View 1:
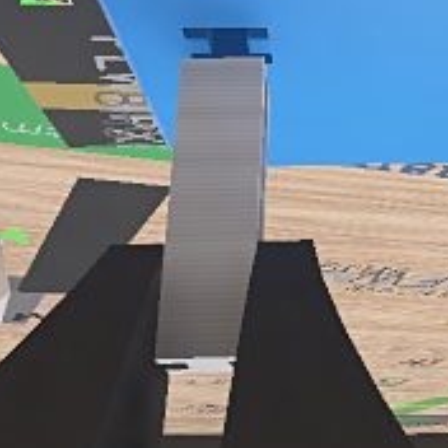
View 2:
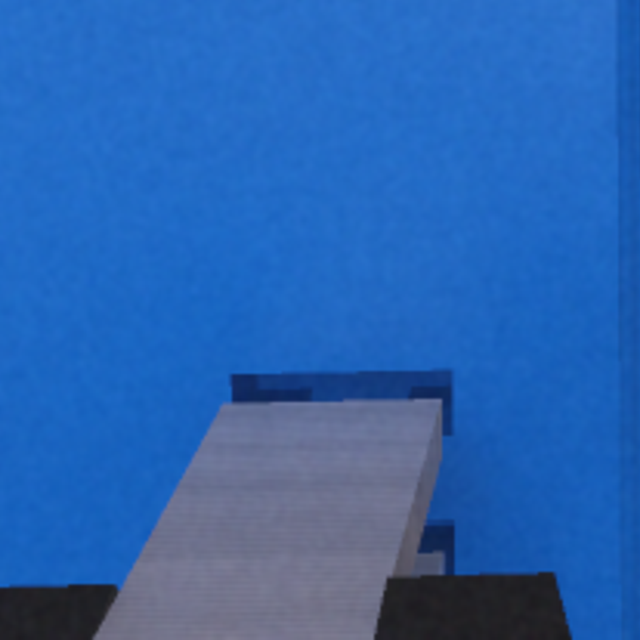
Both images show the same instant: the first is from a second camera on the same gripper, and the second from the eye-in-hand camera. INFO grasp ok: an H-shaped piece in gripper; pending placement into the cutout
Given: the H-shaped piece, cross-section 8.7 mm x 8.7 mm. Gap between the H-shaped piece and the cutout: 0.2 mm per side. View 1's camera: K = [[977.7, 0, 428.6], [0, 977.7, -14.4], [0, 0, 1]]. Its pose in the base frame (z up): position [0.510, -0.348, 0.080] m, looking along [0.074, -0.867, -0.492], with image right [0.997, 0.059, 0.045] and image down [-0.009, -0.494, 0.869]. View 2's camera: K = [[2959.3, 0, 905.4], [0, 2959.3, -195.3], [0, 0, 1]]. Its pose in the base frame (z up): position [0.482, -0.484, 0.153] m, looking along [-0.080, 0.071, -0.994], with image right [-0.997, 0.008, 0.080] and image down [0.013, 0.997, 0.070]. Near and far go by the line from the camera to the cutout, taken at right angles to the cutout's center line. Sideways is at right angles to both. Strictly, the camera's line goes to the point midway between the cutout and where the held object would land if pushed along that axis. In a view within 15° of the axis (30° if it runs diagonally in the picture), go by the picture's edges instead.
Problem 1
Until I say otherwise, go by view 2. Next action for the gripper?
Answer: It's lined up and straight, so push it straight in.
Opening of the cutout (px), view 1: (229,46)
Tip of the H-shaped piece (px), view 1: (227,74)
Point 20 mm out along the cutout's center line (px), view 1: (218,222)
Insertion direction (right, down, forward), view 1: [-0.04, -0.87, 0.49]
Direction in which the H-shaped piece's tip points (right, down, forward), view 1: [-0.04, -0.87, 0.49]
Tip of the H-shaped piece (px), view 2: (334,507)
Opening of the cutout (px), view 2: (343,479)
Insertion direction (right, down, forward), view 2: [-0.08, -0.07, 0.99]
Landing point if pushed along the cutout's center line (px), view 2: (343,481)
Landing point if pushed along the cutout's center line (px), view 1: (229,46)
